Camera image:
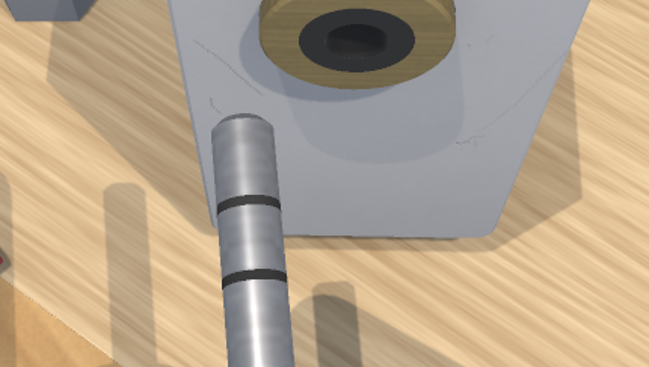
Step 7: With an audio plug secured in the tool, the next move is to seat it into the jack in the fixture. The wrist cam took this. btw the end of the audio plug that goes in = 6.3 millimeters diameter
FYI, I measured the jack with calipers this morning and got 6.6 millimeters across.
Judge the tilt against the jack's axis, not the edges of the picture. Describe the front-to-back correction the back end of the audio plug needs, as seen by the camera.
Leaning toward the camera

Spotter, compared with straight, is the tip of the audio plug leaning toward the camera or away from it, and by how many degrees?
Toward the camera, 4.3°

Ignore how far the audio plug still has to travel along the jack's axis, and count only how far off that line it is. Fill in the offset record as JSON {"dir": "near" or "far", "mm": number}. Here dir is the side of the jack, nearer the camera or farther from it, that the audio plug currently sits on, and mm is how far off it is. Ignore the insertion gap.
{"dir": "far", "mm": 1.1}

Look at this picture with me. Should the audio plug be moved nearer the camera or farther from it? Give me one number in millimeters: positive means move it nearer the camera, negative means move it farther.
+1.1 mm

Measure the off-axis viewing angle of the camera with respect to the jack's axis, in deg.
57.7

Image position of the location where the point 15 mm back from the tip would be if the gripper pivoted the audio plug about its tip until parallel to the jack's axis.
[235, 260]

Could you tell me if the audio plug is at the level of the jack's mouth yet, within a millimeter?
no

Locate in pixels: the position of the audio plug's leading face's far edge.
[242, 131]

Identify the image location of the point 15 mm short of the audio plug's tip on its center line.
[253, 263]

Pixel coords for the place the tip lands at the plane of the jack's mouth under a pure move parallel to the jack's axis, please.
[245, 44]

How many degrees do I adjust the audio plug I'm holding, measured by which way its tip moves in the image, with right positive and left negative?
6.4°

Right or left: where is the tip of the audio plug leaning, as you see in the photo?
left

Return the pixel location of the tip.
[241, 122]

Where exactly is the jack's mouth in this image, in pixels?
[356, 41]

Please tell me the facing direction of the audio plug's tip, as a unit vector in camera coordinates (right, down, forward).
[-0.09, -0.96, 0.27]

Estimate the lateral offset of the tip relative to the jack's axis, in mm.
11.6
